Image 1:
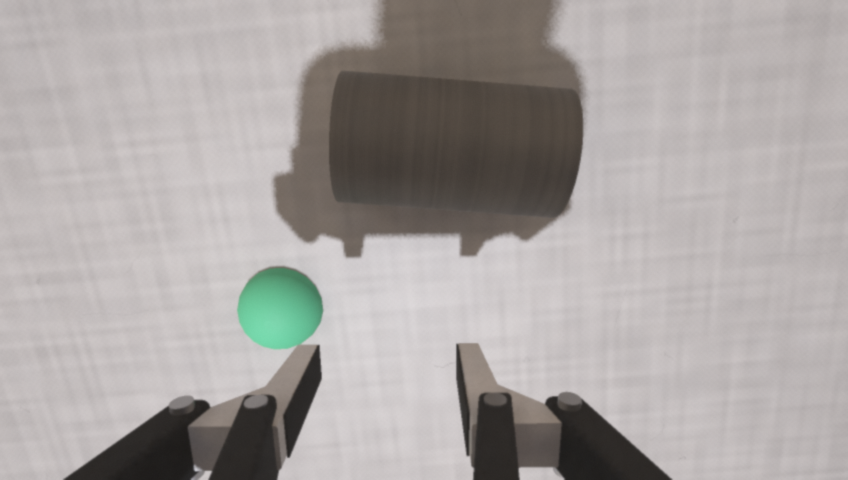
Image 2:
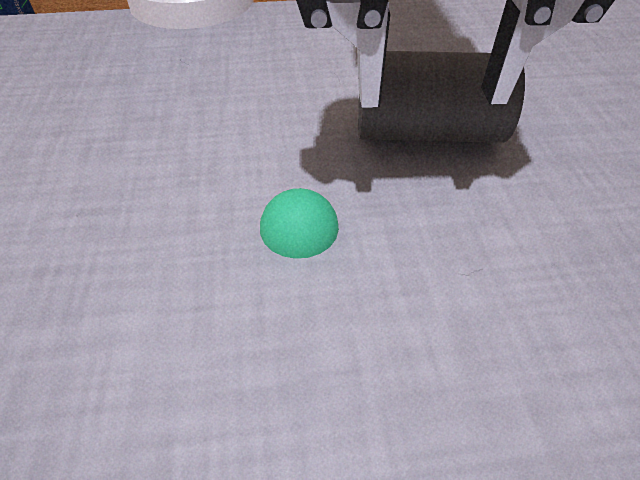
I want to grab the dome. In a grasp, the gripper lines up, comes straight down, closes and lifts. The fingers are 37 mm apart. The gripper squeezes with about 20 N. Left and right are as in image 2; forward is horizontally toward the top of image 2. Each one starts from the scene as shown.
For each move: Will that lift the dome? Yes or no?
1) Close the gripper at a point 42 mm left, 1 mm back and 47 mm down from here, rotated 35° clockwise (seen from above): No
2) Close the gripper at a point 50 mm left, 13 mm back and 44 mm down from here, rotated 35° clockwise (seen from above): No
